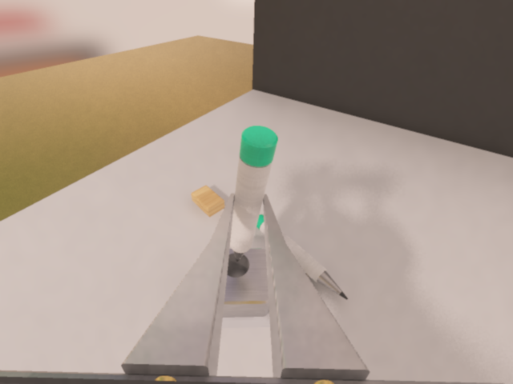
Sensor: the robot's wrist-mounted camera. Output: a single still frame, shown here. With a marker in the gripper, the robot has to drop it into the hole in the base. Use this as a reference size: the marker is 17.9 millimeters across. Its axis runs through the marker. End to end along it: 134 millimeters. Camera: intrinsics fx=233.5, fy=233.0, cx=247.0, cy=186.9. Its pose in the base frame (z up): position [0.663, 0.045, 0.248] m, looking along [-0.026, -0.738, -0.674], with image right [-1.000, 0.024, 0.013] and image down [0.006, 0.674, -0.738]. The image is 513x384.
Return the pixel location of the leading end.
(237, 260)

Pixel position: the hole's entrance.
(236, 264)

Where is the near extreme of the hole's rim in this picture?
(236, 277)

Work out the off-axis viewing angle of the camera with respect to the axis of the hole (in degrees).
29

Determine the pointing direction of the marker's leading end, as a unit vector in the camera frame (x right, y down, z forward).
[-0.11, 0.68, 0.73]

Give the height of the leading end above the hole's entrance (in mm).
7

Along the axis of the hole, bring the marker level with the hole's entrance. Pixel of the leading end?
(237, 264)

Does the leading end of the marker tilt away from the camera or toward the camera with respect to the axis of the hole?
away

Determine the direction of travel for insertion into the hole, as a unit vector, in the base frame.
[0.00, 0.00, -1.00]

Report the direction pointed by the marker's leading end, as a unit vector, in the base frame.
[0.10, -0.08, -0.99]

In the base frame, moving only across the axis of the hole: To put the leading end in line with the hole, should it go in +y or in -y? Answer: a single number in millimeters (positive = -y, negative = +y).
0

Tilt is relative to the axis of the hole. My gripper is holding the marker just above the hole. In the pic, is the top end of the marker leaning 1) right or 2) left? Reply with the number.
1

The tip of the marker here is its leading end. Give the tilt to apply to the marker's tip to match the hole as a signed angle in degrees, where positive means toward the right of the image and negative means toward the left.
+5°

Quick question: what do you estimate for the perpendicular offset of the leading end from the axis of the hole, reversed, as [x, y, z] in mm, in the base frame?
[1.3, -0.1, 0.0]
